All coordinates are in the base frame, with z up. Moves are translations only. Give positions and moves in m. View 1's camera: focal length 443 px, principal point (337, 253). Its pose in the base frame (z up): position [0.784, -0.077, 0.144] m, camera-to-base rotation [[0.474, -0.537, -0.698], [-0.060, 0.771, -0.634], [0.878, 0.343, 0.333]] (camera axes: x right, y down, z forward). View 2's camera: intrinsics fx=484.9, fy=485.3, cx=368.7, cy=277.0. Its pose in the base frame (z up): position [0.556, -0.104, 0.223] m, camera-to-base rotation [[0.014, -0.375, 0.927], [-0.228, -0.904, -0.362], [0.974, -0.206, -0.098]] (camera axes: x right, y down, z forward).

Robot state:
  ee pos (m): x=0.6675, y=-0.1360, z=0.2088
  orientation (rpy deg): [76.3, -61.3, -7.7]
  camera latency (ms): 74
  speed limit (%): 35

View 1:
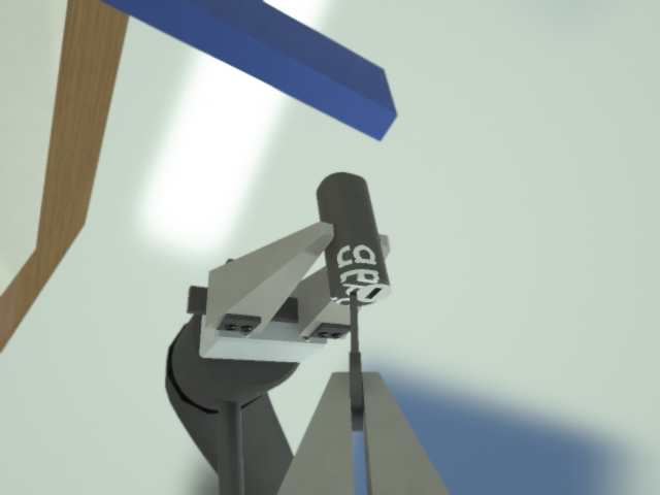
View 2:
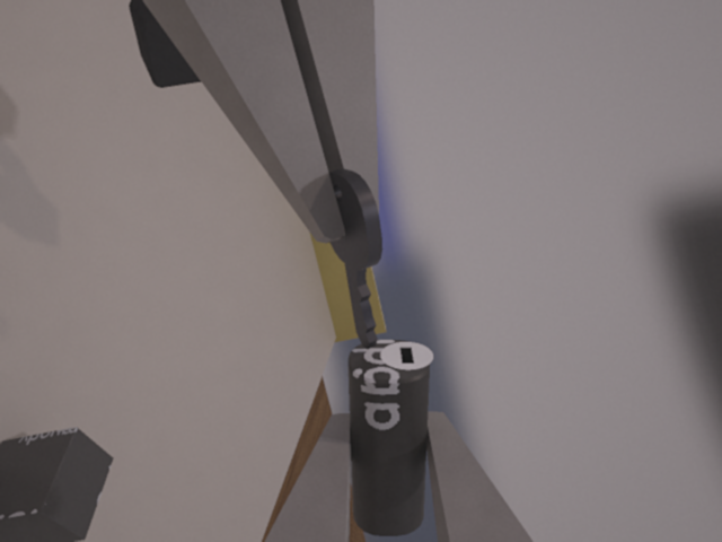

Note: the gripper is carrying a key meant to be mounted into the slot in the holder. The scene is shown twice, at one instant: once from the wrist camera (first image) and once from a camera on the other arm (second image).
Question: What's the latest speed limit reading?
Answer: 35%

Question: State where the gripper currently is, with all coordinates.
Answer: x=0.6675, y=-0.1360, z=0.2088

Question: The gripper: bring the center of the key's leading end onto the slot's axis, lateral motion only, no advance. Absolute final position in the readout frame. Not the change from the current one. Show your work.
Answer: Now at x=0.6675, y=-0.1360, z=0.2088
Move by x=-0.0012, y=-0.0021, z=0.0097
x: 0.6675 - 0.0012 = 0.6663
y: -0.1360 - 0.0021 = -0.1381
z: 0.2088 + 0.0097 = 0.2185
Final answer: x=0.6663, y=-0.1381, z=0.2185
